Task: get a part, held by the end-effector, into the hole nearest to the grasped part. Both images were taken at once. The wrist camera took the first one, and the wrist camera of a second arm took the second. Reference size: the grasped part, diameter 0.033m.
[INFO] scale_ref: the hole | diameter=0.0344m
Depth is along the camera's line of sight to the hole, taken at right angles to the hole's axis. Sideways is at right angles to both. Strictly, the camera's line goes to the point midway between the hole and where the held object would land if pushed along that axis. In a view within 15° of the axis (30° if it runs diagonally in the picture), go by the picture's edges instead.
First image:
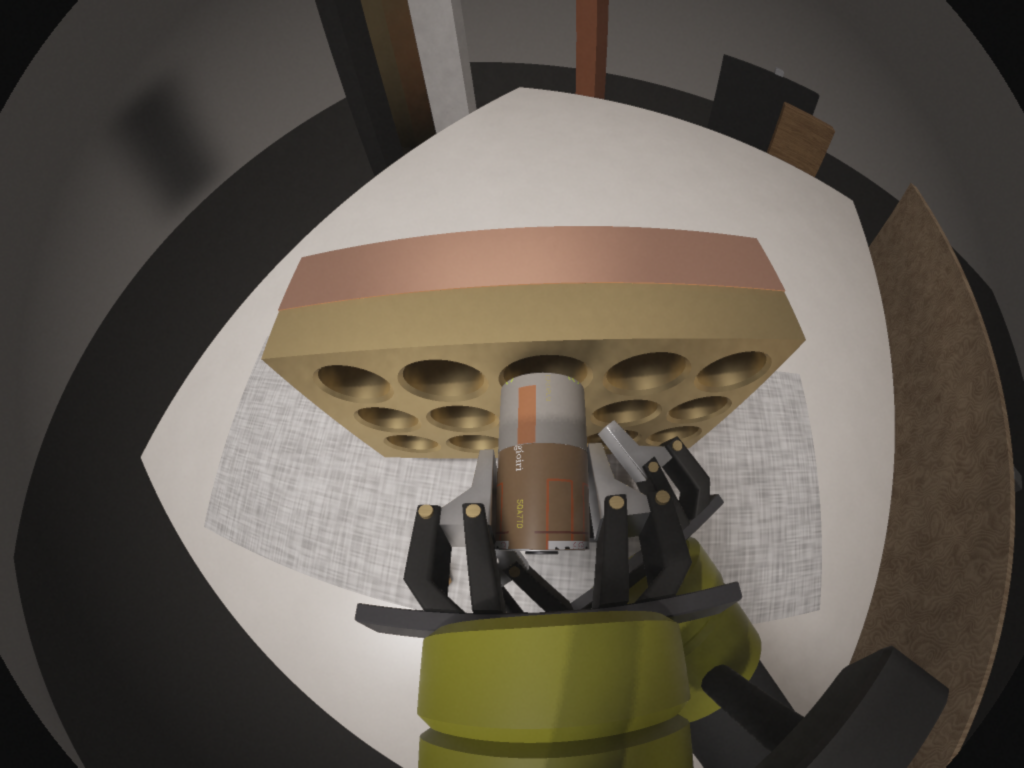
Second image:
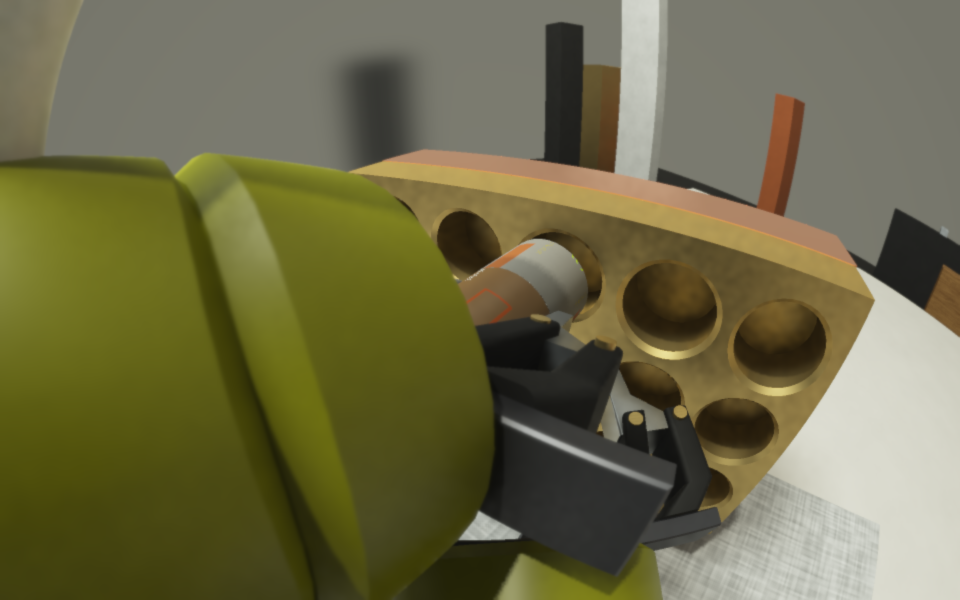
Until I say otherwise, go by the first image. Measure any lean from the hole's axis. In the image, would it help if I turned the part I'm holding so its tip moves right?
No

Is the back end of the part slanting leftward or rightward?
It slants leftward.

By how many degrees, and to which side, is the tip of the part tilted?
2° to the right

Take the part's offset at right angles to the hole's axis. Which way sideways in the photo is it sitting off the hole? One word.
left

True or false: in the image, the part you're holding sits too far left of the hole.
True
